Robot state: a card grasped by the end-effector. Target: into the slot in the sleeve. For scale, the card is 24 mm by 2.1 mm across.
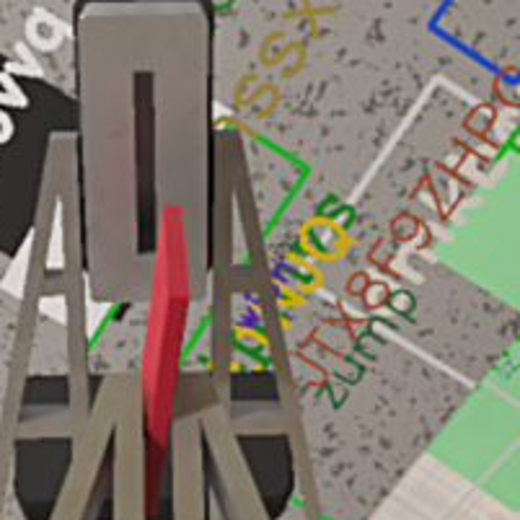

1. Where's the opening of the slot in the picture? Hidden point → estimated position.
[145, 166]
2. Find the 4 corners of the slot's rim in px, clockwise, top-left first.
[133, 71], [154, 70], [156, 254], [137, 255]
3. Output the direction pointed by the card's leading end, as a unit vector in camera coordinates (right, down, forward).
[0.00, -0.44, 0.90]
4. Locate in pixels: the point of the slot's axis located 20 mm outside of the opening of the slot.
[144, 206]
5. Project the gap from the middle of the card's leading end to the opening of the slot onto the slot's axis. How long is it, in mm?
Unclear when looking along the axis: about 8 to 25 mm. A look from the side would help.
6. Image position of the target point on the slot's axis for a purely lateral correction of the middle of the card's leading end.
[144, 209]
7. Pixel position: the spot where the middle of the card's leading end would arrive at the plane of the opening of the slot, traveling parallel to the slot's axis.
[157, 248]
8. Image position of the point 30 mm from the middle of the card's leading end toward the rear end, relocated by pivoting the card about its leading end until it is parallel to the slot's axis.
[161, 402]
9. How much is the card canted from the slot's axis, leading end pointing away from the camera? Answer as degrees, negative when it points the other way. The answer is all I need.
0
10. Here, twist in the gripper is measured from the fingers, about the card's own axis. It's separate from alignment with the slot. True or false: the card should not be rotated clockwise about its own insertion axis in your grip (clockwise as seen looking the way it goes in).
True
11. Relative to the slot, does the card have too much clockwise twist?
Yes.
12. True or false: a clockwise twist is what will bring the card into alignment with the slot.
False
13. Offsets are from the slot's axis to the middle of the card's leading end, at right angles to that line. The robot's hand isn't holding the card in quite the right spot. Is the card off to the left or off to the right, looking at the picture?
It's off to the right.
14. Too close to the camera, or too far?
Too far.
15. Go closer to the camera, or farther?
Closer.
